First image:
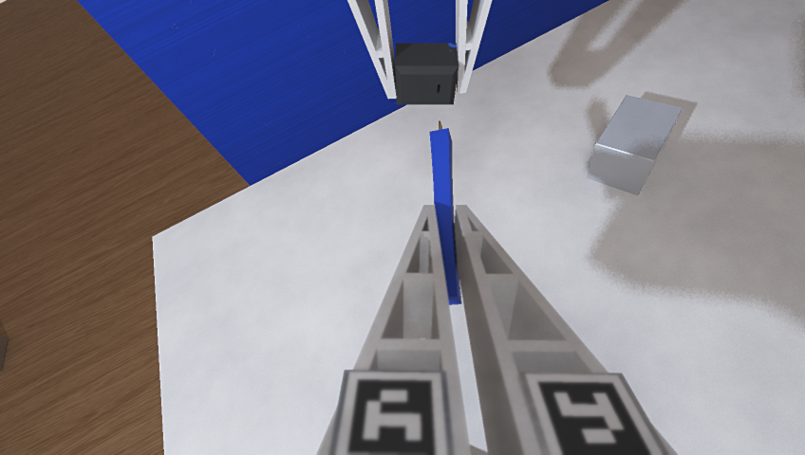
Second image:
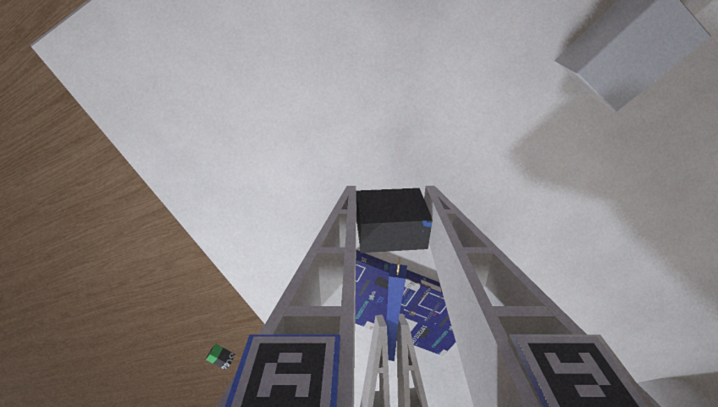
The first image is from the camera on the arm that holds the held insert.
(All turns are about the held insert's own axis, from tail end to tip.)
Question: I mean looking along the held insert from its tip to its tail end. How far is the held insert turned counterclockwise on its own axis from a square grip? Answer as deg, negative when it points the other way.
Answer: -15.7
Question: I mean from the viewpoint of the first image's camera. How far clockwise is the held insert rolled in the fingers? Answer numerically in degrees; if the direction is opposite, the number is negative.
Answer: -15.7
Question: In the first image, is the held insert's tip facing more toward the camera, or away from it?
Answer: away
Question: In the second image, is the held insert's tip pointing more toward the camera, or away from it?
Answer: toward
